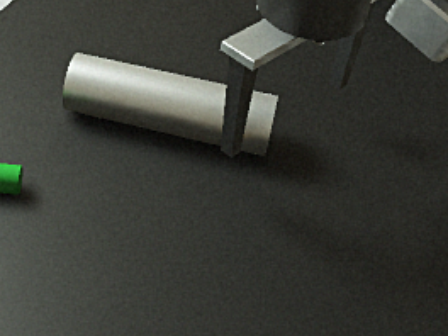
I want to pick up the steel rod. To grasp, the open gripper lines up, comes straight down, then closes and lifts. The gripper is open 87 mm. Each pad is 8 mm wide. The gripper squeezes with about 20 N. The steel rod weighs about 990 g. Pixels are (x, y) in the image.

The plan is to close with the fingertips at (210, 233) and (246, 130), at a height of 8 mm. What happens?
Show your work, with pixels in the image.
Way in: a finger hits the steel rod at (258, 96).
Answer: A finger hits the steel rod on the way in.
